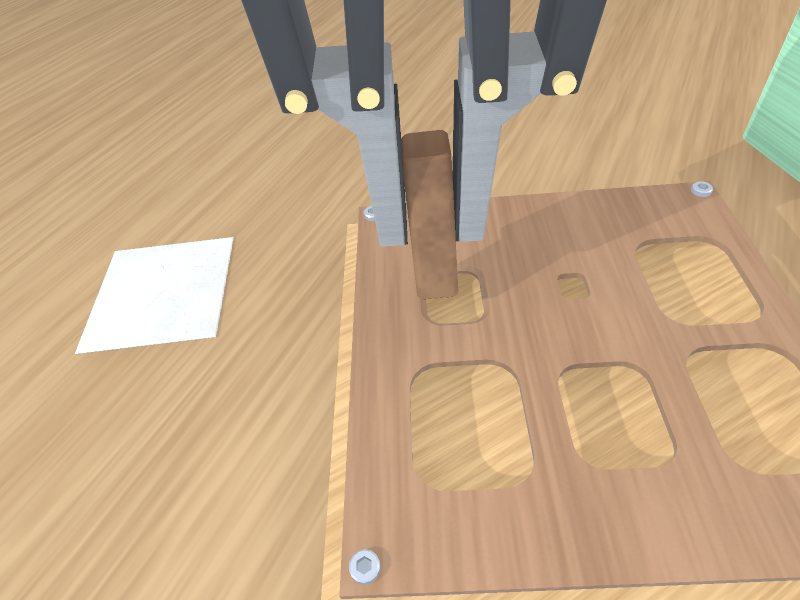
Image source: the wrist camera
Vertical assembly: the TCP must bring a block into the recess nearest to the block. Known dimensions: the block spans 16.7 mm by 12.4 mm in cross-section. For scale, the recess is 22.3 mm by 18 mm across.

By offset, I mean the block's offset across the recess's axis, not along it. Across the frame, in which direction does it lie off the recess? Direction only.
left
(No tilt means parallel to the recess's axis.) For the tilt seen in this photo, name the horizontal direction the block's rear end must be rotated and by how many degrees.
Right, 2°
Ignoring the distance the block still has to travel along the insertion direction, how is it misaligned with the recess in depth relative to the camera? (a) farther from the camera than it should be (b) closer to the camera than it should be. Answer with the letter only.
b
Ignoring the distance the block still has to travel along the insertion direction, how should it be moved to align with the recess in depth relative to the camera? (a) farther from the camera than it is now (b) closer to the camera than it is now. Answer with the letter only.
a
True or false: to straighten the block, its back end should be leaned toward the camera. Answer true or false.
true
